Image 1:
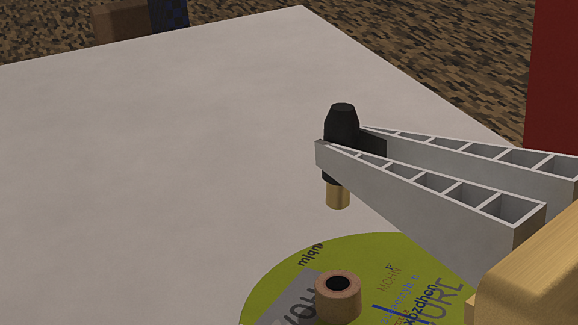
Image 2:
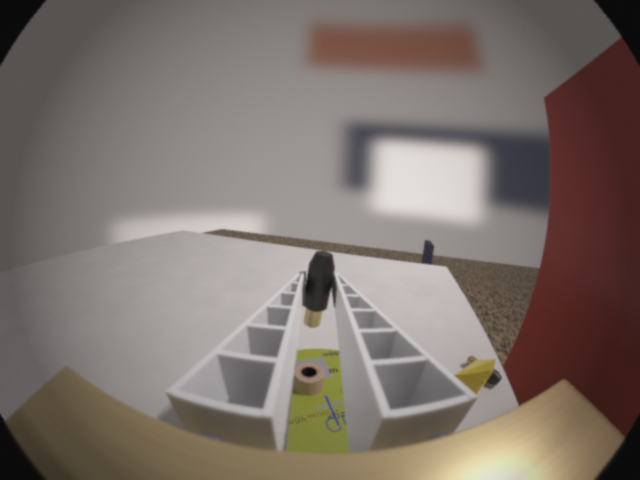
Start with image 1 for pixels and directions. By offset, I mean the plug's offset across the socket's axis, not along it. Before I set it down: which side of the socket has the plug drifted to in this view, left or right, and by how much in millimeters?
Right, 1.5 millimeters

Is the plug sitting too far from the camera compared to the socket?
No

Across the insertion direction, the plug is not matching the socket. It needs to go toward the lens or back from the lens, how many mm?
Back from the lens, 1.1 mm.

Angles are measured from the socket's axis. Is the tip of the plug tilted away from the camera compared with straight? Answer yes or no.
no

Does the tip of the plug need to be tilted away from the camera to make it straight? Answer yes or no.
yes

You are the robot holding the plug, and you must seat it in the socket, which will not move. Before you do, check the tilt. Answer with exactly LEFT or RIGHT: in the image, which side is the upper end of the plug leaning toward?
RIGHT

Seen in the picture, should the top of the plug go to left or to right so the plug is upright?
left

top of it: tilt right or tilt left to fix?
left
